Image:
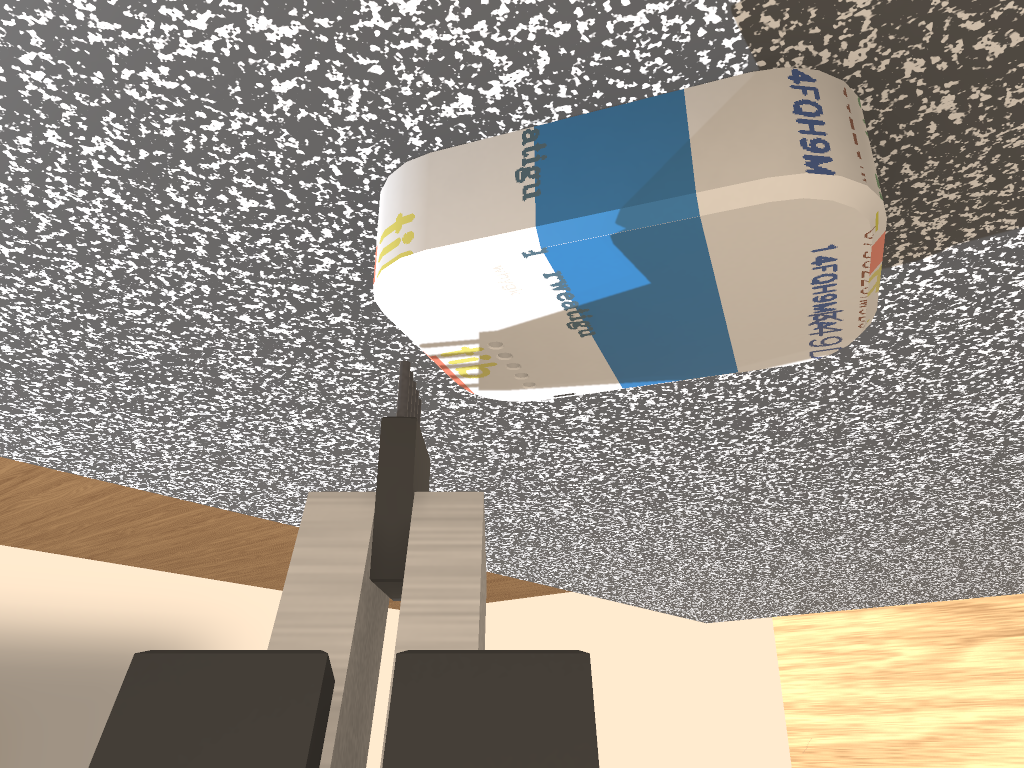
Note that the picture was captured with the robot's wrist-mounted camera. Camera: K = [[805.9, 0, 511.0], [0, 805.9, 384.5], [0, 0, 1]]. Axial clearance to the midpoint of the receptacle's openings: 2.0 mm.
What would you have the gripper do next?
Tilt the held connector's back end 2 degrees toward the viewer, pivoting on its tip. Roll it 20 degrees anticlockwise, as seen from its back end. Shift the held connector 1.43 cm to the right and 0.19 cm toward the viewer. Then slide it straight in.
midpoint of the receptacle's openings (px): [513, 366]
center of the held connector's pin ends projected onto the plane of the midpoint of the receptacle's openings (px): [412, 369]
